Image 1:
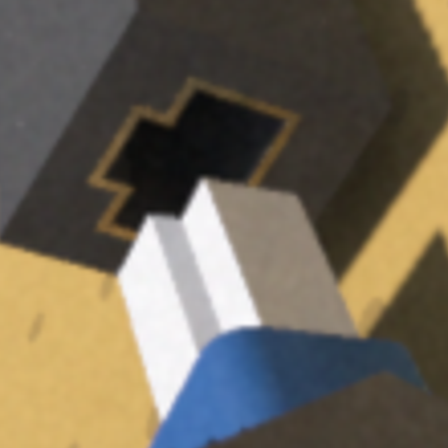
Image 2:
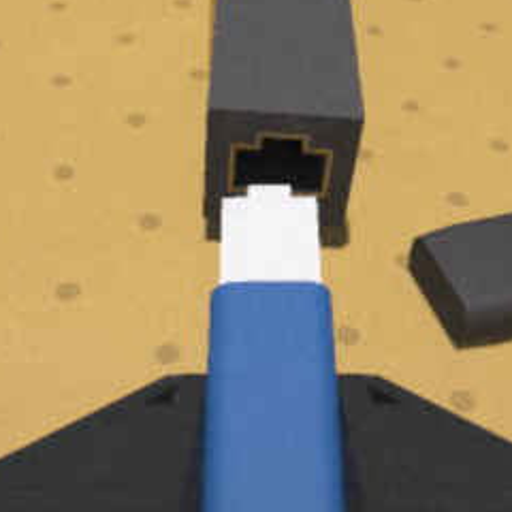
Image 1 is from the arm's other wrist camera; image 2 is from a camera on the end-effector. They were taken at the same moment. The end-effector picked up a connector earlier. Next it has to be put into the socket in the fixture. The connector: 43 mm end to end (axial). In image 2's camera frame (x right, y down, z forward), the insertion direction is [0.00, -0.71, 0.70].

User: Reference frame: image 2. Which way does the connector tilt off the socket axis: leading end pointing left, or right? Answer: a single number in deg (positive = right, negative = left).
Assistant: -1
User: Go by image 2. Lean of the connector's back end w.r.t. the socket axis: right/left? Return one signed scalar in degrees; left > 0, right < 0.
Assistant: -1
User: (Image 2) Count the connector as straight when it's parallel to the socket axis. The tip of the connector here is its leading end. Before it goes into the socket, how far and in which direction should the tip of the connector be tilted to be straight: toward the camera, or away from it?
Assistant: 6° away from the camera
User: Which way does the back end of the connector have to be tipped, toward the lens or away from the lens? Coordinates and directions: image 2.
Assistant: Toward the lens
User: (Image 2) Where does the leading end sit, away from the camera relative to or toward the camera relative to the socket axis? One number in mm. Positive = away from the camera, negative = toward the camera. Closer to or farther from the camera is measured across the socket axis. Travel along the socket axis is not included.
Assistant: 0.6
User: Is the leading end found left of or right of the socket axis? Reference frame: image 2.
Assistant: Left
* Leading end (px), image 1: (213, 255)
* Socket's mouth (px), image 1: (199, 172)
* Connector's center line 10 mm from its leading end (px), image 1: (252, 358)
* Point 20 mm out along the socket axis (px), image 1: (240, 368)
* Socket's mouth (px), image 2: (279, 171)
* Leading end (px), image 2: (269, 213)
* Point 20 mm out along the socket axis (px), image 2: (280, 284)
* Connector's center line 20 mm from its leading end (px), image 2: (271, 349)
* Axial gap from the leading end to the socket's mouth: 7.4 mm
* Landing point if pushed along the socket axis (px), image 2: (269, 174)
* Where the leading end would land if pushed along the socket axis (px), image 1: (199, 188)
